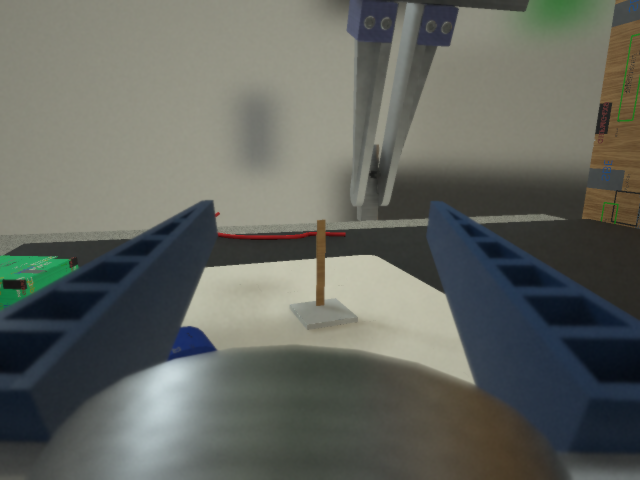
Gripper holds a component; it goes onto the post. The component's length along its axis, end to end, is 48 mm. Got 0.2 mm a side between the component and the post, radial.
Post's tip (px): [321, 219]
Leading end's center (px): [367, 220]
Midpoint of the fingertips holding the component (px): [368, 203]
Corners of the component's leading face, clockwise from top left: [356, 219], [373, 218], [378, 220], [360, 221]
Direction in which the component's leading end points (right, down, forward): [-0.01, 0.97, 0.22]
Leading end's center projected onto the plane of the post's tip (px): [367, 223]
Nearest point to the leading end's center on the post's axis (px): [321, 216]

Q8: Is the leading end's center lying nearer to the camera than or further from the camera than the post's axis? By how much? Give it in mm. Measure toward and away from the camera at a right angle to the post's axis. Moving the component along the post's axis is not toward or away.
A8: Hard to tell from this view: probably between 20.0 mm nearer and 4.0 mm nearer. I'd look again from closer, or from another side.

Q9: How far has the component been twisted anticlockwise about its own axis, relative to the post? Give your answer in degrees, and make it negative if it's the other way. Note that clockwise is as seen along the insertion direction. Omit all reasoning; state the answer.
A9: -3

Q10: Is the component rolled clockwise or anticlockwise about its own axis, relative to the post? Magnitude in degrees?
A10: 3 deg clockwise

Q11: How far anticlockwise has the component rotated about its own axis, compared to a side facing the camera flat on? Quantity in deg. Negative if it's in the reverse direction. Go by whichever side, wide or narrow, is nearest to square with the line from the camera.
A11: 25
